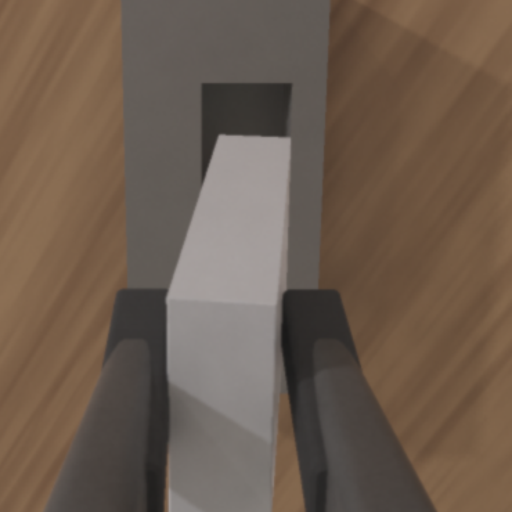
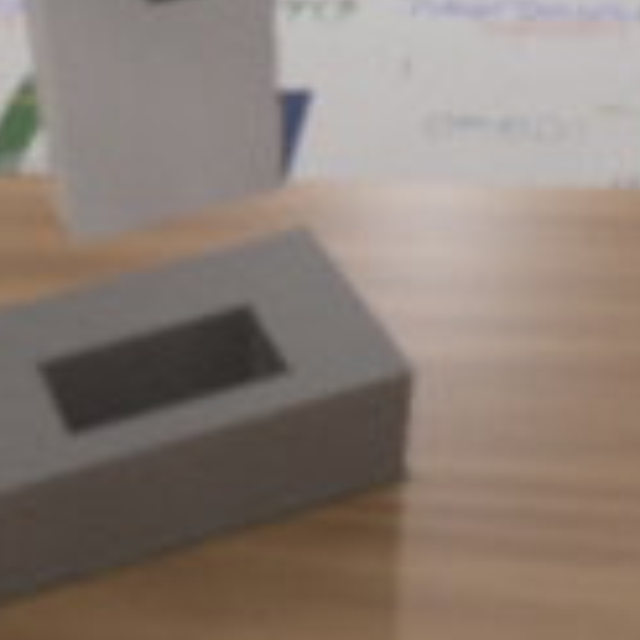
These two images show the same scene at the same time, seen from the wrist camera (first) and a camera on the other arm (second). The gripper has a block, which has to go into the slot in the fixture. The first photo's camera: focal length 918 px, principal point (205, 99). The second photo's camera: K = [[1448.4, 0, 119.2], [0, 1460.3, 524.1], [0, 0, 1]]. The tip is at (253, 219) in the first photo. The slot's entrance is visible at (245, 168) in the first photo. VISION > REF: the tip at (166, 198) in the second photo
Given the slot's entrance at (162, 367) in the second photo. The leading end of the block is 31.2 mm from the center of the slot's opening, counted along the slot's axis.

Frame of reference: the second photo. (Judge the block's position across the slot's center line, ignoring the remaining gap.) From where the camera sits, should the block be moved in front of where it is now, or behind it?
in front
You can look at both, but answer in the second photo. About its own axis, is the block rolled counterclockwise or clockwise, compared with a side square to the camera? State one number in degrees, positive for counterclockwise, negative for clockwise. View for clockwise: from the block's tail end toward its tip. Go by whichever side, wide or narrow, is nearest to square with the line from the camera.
+17
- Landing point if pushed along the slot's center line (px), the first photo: (245, 158)
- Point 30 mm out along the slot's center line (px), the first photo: (252, 228)
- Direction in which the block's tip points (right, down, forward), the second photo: [0.11, 0.75, 0.65]
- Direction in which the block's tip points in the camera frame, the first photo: [0.12, -0.28, 0.95]
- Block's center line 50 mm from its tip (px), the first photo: (226, 381)
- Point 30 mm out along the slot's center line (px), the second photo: (152, 209)
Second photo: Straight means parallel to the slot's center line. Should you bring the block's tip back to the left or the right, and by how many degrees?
The left, 2°
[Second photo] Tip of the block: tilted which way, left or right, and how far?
2° to the right
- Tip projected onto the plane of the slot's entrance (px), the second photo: (176, 363)
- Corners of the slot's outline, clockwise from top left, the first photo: (201, 83), (292, 83), (287, 250), (200, 250)
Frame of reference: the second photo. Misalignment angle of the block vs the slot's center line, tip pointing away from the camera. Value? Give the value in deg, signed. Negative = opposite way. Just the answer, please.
-6
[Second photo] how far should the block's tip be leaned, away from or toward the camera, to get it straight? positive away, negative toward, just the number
+6°
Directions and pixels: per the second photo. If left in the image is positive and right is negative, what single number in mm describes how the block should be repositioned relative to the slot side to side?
+2.2 mm
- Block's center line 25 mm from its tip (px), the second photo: (151, 29)
